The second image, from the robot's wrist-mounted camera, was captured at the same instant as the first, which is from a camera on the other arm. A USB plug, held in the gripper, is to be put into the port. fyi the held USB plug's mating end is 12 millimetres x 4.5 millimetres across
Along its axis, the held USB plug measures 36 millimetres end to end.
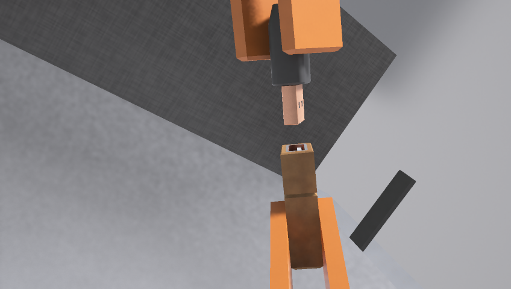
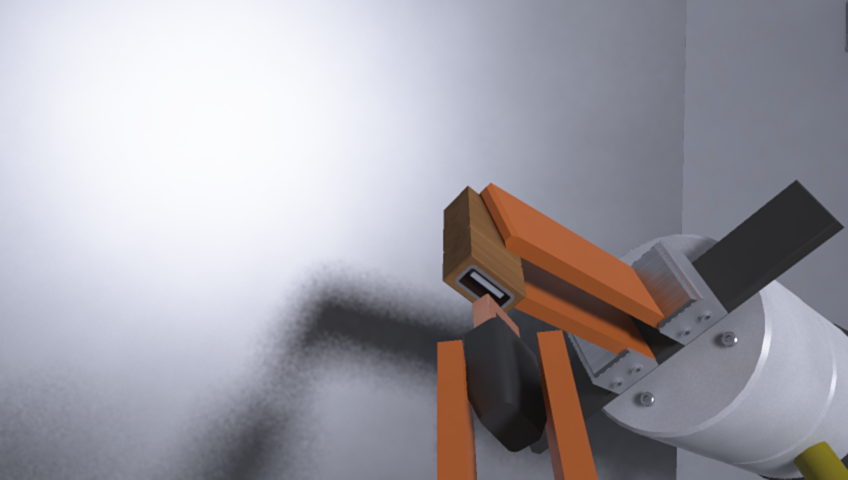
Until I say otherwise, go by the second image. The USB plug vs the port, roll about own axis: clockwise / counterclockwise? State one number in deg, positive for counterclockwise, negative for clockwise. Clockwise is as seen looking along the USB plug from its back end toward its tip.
-11
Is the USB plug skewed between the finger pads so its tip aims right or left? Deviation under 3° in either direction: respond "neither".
neither
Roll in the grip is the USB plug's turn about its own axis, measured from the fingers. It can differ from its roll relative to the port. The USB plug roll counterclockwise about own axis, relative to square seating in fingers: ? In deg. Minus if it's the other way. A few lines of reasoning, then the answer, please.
Across its tip, its midline runs from [487, 320] to [503, 310]
Square in the fingers, that would run from [485, 316] to [505, 314]
So it's rolled about 31° counterclockwise
Answer: +31
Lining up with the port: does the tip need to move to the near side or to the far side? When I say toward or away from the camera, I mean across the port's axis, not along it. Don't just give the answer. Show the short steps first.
The second image: tip at [495, 315], port at [484, 289]
The first image: tip at [294, 122], port at [296, 147]
Let g be the gap along the axis, d the offset away from the second image's camera, and s the offset to the right in the second image
s ≈ 1.9 mm
In the second image it looks 6.1 mm out along the axis: 0.55 g + 0.83 d - 0.01 s = 6.1
In the first image it looks 7.9 mm out along the axis: 0.99 g - 0.11 d - 0.1 s = 7.9
Solving: g = 8.4 mm, d = 1.8 mm
Answer: near side
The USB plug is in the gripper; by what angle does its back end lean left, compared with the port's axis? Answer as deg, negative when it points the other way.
-1
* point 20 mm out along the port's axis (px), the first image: [290, 85]
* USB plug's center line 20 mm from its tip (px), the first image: [290, 58]
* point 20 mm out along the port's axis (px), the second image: [488, 341]
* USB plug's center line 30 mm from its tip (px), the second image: [507, 406]
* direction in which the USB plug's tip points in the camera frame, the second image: [0.02, -0.48, 0.88]
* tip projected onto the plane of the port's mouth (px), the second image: [493, 294]
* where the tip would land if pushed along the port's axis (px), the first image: [297, 148]
